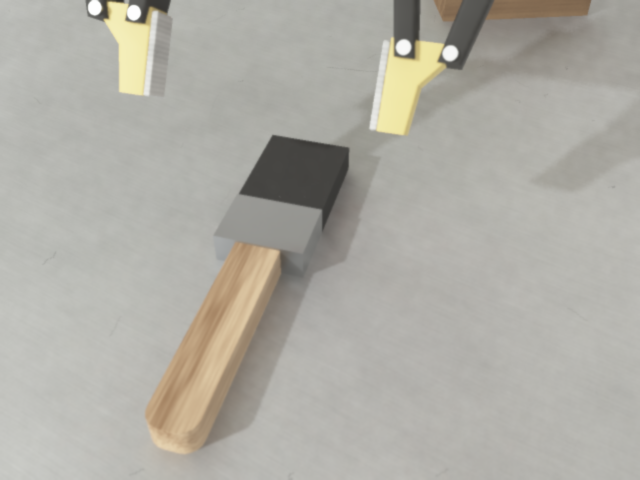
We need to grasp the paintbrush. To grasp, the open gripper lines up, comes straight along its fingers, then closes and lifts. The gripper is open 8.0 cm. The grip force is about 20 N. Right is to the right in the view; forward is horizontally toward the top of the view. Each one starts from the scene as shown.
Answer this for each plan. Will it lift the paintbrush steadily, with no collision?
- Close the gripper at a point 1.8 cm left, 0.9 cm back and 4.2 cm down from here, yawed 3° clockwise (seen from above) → No
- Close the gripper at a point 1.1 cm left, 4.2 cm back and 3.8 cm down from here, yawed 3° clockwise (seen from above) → No
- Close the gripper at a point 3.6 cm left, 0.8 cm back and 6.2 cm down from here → No
